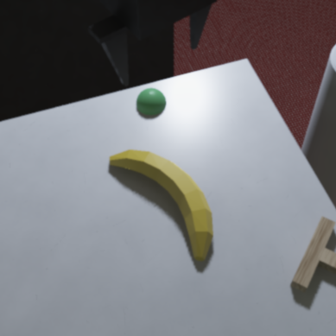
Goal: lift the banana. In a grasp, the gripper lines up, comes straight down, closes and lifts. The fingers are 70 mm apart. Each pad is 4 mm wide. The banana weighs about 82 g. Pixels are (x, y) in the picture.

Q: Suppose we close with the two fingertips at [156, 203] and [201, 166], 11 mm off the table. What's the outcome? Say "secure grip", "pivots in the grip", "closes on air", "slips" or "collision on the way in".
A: secure grip
